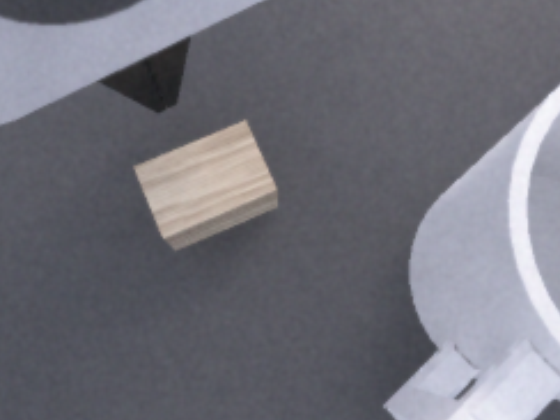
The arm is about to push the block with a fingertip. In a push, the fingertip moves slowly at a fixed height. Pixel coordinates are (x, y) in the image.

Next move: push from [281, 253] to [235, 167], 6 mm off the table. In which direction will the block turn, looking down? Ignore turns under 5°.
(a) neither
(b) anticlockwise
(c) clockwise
b
